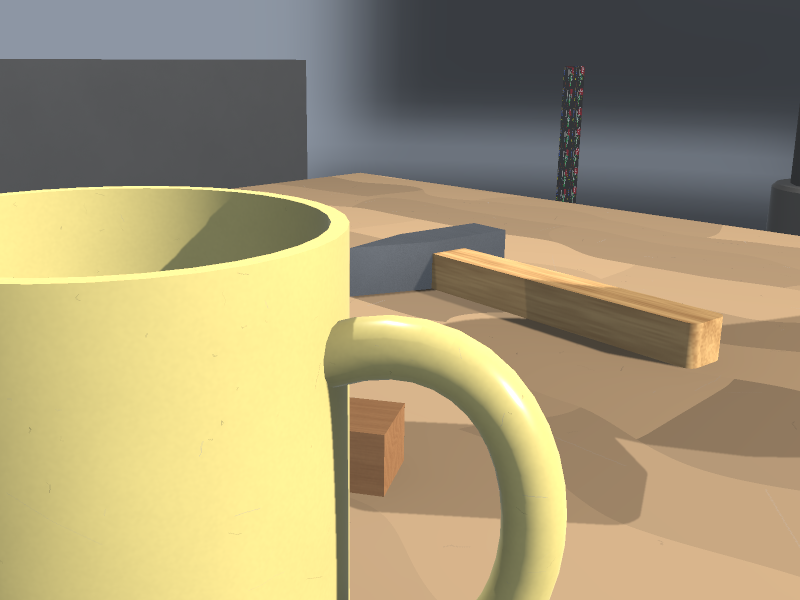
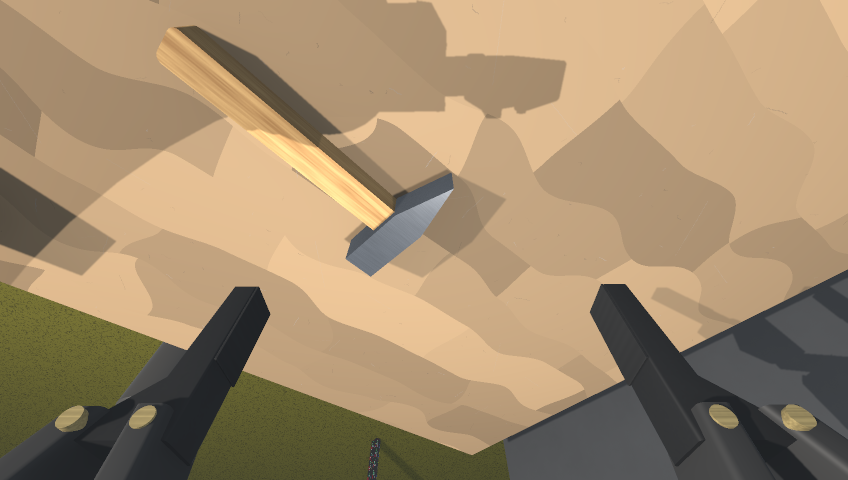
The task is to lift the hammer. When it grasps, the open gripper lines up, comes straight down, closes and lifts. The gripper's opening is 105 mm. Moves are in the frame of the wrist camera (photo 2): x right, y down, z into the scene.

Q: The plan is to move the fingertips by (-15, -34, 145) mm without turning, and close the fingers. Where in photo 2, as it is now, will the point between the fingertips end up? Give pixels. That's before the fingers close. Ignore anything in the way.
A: (406, 220)

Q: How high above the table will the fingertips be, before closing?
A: 10 mm

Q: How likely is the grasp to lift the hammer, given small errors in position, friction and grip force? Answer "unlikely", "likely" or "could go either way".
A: could go either way
